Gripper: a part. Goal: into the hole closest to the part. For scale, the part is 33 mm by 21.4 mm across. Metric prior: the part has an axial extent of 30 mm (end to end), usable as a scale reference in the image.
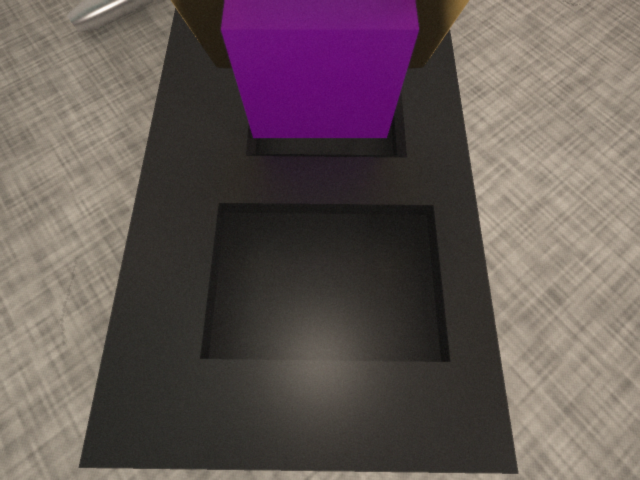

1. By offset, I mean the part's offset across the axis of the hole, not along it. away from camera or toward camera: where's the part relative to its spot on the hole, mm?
toward camera, 1.1 mm
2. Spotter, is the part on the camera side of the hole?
Yes
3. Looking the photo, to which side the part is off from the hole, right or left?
Left
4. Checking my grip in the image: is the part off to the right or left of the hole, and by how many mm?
Left, 1.8 mm
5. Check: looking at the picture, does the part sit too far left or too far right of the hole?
Too far left
